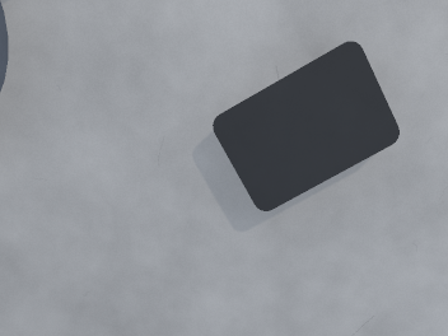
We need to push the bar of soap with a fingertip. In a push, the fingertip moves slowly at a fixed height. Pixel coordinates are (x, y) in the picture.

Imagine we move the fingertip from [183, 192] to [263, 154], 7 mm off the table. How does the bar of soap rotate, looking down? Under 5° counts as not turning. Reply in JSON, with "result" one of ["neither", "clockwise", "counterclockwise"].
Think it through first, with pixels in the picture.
In the picture, it goes mostly right.
The center of mass is at [306, 130].
The push's line passes through the center of mass.
Pushing right, through the center of mass, slides it with almost no turn.
Answer: {"result": "neither"}
